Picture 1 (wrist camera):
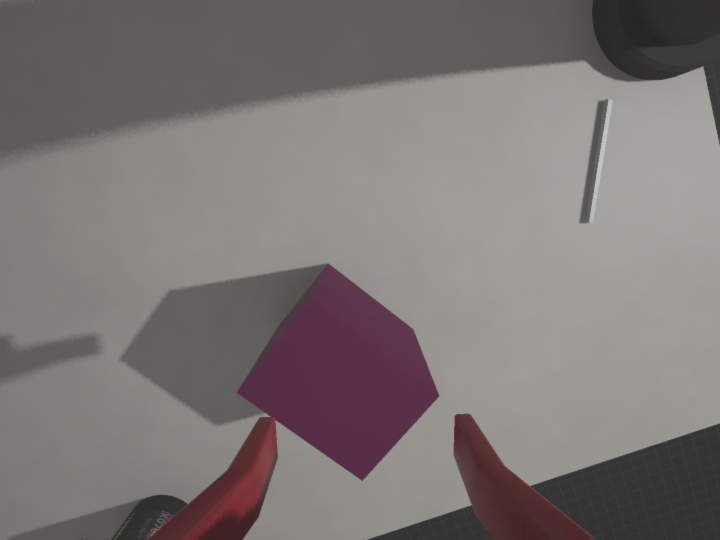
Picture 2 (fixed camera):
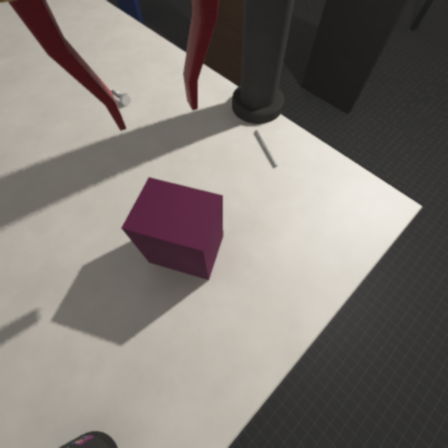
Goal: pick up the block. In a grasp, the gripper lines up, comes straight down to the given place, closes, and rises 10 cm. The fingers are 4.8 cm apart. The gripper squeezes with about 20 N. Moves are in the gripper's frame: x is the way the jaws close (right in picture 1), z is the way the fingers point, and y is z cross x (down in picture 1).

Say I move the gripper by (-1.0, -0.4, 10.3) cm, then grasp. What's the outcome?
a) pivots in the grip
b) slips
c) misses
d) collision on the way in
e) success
d

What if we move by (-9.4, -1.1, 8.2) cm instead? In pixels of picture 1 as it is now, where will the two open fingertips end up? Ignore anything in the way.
(114, 313) and (215, 312)

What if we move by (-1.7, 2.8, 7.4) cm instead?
(278, 395) and (380, 394)
